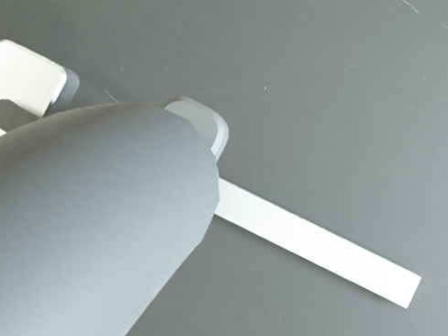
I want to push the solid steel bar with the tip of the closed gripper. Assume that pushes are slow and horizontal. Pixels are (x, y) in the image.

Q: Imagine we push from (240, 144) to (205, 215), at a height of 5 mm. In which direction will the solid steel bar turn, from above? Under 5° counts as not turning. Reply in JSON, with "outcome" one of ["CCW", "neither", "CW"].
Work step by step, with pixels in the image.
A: In the image, it goes mostly down.
The center of mass is at (311, 241).
The push's line passes left of the center of mass.
Pushing down, left of the center of mass, turns it counterclockwise.
Answer: {"outcome": "CCW"}
